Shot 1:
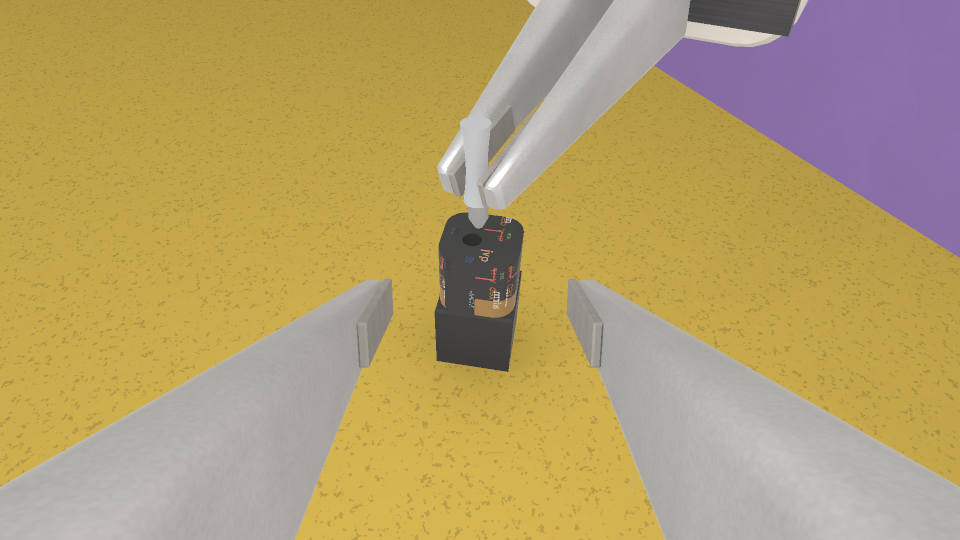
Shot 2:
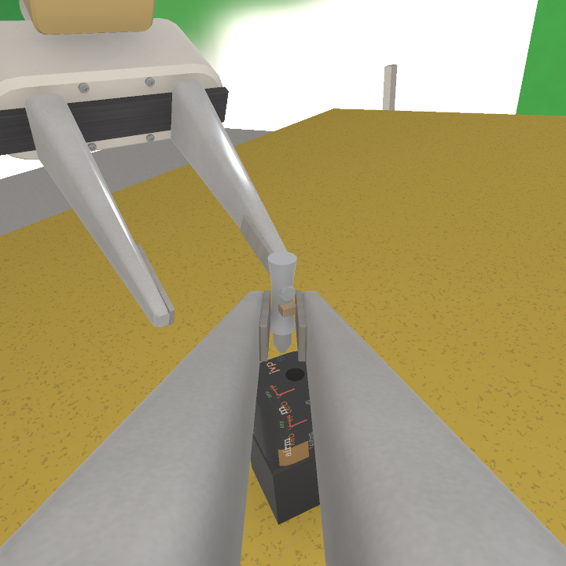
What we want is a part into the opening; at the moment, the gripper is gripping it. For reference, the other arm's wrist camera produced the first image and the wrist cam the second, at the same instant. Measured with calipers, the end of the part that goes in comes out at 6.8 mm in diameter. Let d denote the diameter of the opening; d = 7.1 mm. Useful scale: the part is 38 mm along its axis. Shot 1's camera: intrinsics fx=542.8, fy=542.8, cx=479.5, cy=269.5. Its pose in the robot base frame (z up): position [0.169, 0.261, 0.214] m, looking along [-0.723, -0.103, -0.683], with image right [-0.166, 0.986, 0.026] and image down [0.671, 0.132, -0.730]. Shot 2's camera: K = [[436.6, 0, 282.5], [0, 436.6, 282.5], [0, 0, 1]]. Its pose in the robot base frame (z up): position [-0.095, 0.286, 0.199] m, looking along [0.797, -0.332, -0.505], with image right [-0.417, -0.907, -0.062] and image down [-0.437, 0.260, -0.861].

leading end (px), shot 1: (478, 225)
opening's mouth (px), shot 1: (472, 239)
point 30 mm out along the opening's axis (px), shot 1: (473, 169)
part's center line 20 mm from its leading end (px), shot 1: (477, 175)
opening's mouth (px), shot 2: (295, 374)
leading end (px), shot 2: (282, 350)
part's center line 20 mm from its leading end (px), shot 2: (282, 304)
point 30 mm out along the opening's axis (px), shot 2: (290, 307)
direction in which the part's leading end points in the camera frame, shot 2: [0.00, 0.86, 0.51]
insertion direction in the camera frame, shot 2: [0.06, 0.86, 0.50]
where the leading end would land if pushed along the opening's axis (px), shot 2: (284, 370)
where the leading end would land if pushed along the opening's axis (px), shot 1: (478, 247)
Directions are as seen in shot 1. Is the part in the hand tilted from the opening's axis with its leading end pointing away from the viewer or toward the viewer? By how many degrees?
2 deg toward
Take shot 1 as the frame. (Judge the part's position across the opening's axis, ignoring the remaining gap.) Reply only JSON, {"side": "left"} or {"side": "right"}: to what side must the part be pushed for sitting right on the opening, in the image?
{"side": "left"}
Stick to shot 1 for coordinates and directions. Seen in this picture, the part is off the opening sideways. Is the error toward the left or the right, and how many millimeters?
Toward the right, 2.2 mm
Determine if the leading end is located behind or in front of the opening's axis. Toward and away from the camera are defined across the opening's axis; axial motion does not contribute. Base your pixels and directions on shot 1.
in front
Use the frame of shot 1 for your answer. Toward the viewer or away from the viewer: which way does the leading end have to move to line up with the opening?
away
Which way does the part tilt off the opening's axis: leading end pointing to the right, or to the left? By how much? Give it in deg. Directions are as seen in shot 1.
3 deg right
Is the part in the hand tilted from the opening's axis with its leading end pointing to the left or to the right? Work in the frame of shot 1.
right
